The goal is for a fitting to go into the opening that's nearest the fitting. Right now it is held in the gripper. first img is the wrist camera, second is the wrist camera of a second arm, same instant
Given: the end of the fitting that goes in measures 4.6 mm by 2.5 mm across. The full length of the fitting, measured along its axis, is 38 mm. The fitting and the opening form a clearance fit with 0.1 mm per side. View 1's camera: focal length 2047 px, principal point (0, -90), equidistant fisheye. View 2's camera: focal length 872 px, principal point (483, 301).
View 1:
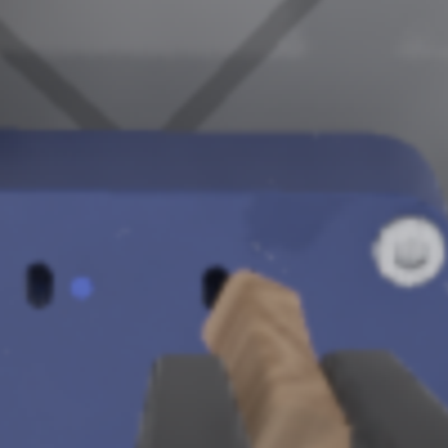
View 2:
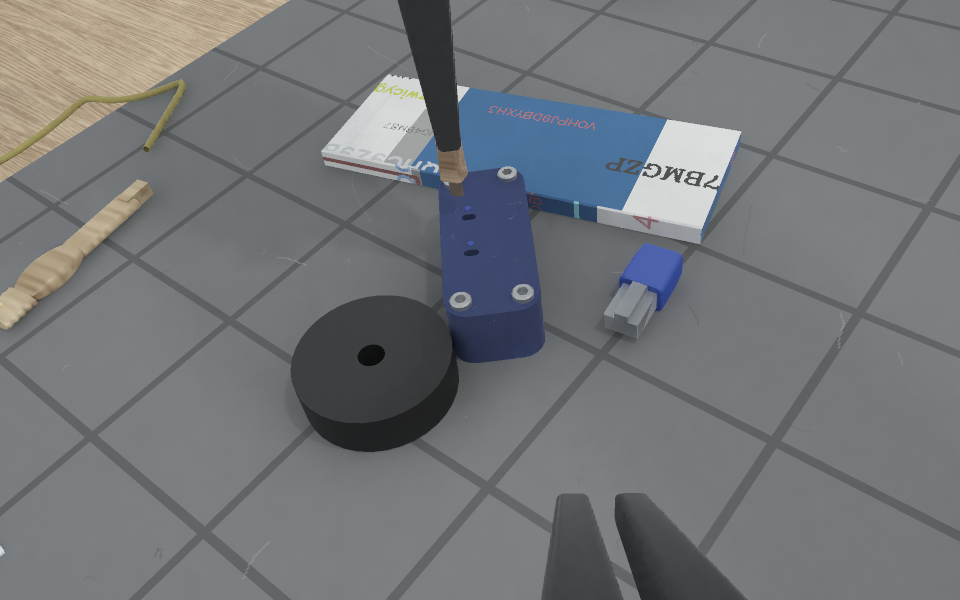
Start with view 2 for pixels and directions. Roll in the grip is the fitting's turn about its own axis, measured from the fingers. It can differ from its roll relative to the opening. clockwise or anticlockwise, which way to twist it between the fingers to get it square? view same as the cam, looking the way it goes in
anticlockwise
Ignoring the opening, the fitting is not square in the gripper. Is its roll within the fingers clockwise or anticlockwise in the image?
Clockwise
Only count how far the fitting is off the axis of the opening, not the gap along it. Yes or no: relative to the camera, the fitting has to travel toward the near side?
Yes
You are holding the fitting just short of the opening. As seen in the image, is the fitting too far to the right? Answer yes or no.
No
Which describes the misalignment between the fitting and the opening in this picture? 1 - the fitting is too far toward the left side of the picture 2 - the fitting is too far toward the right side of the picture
1
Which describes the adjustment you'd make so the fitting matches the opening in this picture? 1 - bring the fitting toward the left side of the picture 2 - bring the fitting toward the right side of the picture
2
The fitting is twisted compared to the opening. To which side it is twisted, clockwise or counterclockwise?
Clockwise
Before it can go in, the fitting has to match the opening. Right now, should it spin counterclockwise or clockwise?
counterclockwise
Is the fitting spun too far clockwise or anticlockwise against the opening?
clockwise
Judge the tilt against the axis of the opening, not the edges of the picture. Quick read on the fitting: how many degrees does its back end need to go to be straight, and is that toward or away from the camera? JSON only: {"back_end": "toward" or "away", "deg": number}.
{"back_end": "toward", "deg": 6}
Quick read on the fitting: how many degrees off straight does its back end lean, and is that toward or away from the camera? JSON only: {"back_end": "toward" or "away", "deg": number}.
{"back_end": "away", "deg": 6}
